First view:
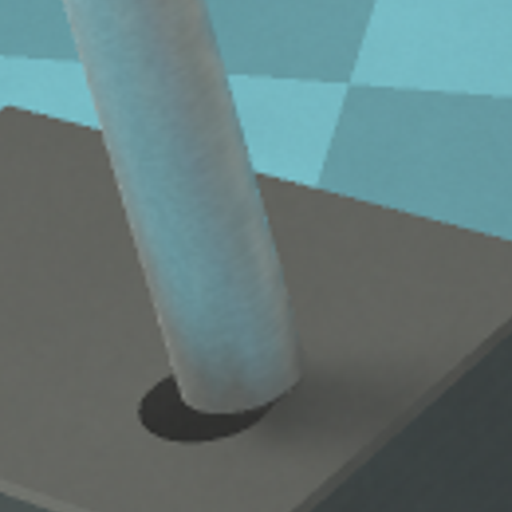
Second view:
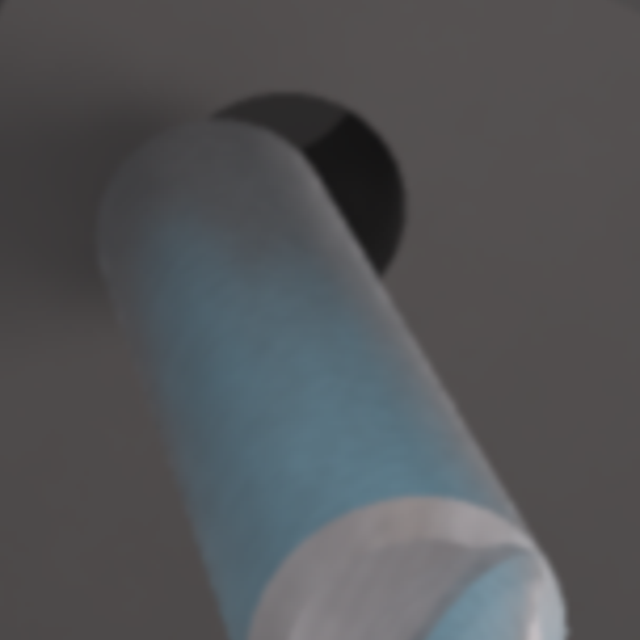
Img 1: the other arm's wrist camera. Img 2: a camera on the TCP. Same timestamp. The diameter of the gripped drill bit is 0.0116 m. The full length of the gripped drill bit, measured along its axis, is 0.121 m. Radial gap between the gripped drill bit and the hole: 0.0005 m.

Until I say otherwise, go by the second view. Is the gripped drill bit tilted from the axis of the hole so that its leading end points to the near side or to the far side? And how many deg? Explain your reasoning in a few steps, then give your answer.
If it were straight, the gripped drill bit would be seen about 18° from end-on
It's seen about 18° from end-on
Its back end leans 18 - 18 = 0°
So: 0 deg
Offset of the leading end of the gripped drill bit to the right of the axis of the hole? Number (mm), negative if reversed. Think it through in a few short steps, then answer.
Leading end at (209, 224), hole at (284, 209)
Gap along the axis ≈ 1.5 mm
Pushed straight in, it lands at (209, 215)
Its miss has a component of 74.9 px left
Scale that way ≈ 19.93 px/mm
Offset = 74.9 / 19.93 = 3.8 mm
So: -3.8
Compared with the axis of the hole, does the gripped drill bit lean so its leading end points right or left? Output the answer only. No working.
Left
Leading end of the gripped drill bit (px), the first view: (246, 385)
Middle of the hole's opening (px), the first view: (207, 402)
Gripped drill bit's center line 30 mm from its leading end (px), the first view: (163, 98)
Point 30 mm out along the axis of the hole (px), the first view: (159, 110)
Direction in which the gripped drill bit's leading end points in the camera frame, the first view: [0.20, 0.90, 0.39]
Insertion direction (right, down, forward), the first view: [0.09, 0.92, 0.39]
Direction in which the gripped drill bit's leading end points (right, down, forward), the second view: [-0.30, -0.25, 0.92]
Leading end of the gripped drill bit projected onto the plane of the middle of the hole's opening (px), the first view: (248, 399)
